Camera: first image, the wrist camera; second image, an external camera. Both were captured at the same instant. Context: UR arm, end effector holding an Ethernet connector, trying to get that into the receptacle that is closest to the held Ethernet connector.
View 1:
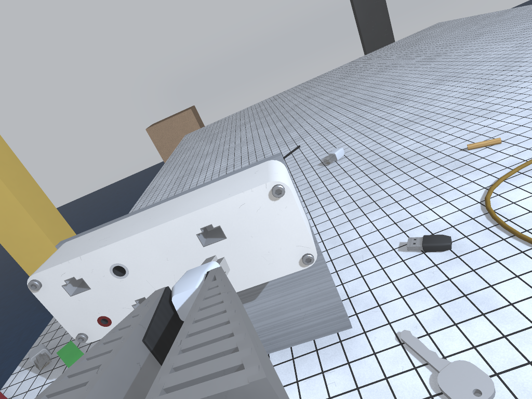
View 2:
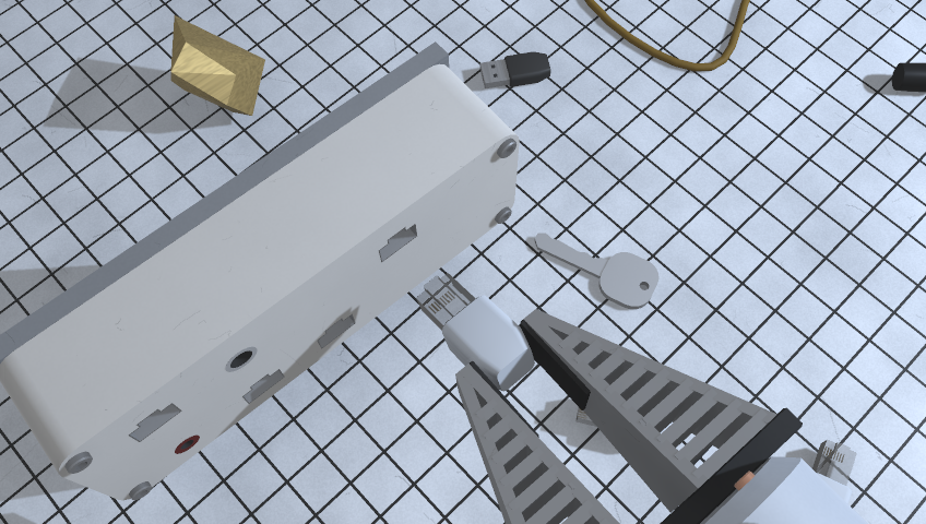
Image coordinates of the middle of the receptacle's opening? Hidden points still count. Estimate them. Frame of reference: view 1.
(211, 236)
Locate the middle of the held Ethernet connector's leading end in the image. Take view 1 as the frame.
(215, 267)
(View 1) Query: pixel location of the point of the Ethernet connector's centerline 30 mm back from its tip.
(195, 297)
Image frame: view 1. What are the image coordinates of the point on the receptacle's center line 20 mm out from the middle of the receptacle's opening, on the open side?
(205, 260)
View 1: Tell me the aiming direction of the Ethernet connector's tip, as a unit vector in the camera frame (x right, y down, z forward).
[0.10, -0.16, 0.98]
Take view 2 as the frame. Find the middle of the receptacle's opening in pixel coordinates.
(398, 243)
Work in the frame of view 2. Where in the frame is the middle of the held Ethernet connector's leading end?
(434, 291)
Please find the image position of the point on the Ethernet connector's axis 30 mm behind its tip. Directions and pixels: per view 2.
(501, 356)
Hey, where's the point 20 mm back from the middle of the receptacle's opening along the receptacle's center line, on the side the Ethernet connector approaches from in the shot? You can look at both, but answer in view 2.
(443, 293)
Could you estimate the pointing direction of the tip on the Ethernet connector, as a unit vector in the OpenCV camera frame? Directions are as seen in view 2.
[-0.61, -0.55, 0.56]
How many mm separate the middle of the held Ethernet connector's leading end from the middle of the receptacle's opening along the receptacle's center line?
14.9 mm
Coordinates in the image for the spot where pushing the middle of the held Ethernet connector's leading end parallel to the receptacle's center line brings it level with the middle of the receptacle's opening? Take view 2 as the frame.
(401, 254)
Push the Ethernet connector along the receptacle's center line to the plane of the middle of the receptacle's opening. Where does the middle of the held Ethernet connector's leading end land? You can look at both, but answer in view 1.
(219, 249)
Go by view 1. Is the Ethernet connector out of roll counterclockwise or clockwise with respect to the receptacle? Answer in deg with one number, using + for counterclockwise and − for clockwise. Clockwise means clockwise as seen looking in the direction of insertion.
1
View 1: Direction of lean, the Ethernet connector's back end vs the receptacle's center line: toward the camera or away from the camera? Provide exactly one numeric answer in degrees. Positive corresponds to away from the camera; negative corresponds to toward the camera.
-13
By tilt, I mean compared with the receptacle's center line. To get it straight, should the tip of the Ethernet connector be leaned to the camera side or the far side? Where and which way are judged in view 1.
Lean it 13° to the camera side.
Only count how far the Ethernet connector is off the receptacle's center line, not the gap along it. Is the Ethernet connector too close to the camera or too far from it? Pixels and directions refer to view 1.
Too far
